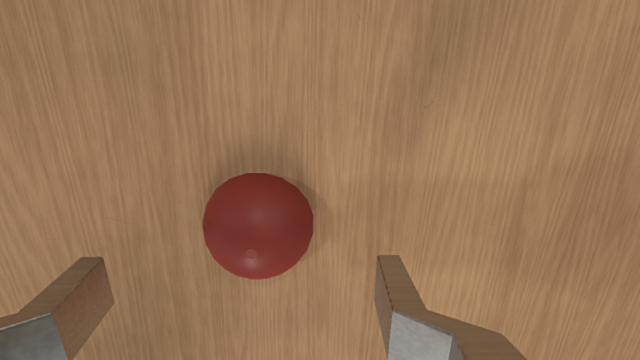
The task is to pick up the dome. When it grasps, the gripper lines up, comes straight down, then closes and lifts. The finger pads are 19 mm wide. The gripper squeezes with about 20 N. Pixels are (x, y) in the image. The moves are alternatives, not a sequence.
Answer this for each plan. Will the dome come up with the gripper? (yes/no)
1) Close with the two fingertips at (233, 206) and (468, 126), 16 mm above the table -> no
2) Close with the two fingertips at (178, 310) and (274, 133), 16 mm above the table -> no
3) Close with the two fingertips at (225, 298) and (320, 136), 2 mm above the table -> yes
